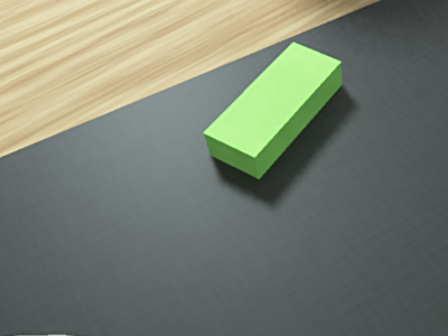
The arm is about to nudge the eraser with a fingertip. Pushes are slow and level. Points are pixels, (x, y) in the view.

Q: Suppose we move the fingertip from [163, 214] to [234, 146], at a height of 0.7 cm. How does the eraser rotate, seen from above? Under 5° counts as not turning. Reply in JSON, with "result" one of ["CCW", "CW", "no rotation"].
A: {"result": "no rotation"}
